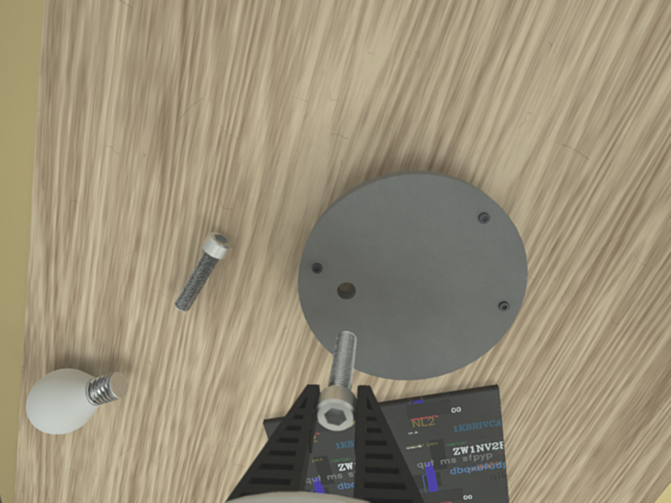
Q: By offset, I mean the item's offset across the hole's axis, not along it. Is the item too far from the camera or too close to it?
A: Too far from the camera, by 8.0 mm.

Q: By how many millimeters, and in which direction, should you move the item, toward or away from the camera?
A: 8.0 mm toward the camera

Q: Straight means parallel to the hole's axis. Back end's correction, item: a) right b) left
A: a

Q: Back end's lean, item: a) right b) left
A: b
